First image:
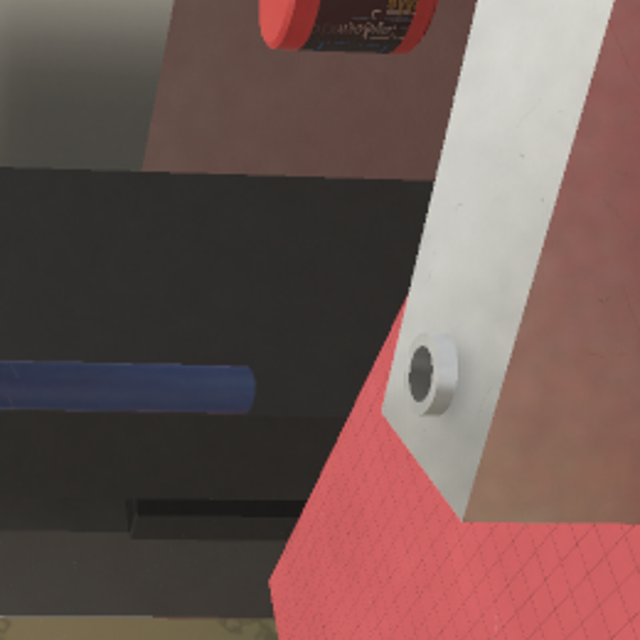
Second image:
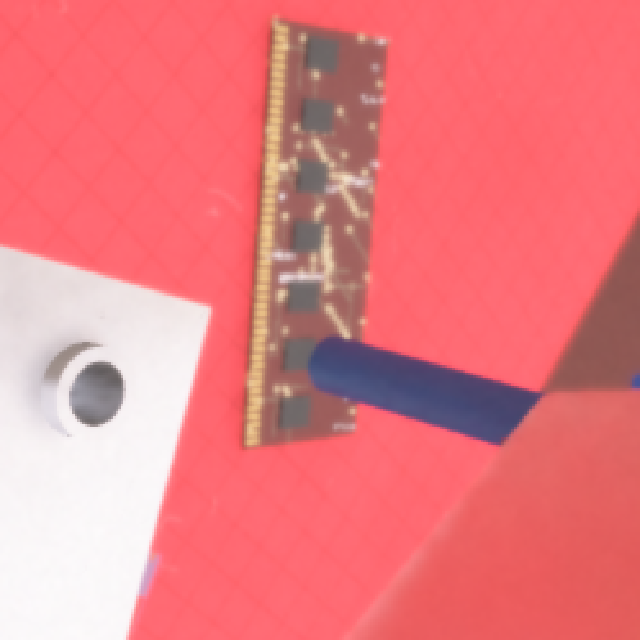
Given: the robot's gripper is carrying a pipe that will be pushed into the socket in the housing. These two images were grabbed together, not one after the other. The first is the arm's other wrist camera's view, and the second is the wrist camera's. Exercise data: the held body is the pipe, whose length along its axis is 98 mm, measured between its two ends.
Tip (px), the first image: (245, 389)
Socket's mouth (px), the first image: (420, 374)
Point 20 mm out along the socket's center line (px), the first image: (264, 371)
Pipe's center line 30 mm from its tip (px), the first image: (34, 385)
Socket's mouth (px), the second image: (97, 394)
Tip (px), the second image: (332, 364)
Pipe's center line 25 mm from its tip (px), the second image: (497, 413)
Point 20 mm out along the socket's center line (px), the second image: (234, 429)
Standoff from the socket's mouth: 17.8 mm
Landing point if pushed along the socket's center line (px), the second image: (215, 337)
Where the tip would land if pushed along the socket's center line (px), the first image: (370, 392)
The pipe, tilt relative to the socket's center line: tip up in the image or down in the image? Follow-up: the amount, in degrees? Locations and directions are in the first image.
0°
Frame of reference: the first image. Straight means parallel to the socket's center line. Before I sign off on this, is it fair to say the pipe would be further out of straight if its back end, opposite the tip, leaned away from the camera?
No
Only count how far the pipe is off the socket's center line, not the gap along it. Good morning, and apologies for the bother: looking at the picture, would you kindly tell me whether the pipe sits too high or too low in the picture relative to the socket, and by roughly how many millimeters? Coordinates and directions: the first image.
Too low, by 2.5 mm
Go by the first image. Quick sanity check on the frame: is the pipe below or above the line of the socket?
Below
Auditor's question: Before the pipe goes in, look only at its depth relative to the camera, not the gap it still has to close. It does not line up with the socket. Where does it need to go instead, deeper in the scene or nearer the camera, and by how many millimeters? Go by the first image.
Nearer the camera, 16.5 mm
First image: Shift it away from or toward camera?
Toward
